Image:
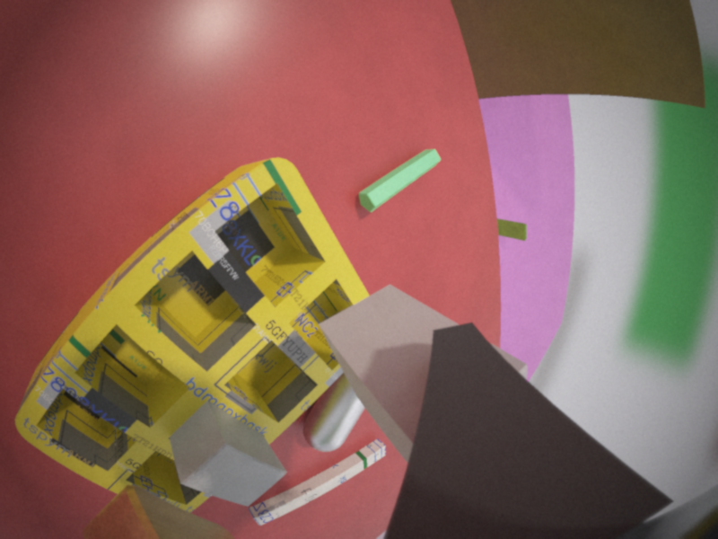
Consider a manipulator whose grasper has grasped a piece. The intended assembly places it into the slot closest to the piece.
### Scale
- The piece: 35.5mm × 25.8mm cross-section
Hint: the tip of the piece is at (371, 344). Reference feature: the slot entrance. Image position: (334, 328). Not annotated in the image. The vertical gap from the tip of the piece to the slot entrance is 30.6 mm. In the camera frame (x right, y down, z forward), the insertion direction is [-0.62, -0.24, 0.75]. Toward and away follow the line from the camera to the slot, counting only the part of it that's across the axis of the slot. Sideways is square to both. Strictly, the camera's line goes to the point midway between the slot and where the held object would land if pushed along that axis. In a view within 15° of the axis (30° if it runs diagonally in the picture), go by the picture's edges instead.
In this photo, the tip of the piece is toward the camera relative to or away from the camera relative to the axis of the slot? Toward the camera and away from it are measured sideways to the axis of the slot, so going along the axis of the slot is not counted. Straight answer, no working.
toward
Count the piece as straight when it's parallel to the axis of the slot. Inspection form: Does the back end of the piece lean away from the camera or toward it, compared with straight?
The back end leans 9.9° toward the camera.
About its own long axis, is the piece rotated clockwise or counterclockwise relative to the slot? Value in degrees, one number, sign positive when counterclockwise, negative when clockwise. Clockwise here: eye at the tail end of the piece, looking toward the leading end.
-11.1
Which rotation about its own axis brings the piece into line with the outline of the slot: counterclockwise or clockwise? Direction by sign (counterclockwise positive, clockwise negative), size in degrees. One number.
11.1
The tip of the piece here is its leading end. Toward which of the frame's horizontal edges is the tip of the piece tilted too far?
Toward the top edge
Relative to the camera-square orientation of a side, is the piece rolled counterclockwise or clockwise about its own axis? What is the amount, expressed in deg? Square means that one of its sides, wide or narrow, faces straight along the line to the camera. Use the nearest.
17.1° clockwise
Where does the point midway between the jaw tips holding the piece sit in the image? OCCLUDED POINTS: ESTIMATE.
(454, 392)
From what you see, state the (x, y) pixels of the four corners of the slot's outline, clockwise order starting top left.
(288, 323), (336, 278), (370, 331), (332, 370)
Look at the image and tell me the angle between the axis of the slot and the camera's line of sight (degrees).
42.2
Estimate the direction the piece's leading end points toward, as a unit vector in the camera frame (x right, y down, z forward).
[-0.43, -0.24, 0.87]
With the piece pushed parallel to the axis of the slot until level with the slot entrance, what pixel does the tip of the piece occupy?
(324, 313)
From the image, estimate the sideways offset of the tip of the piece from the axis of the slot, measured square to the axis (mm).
9.6
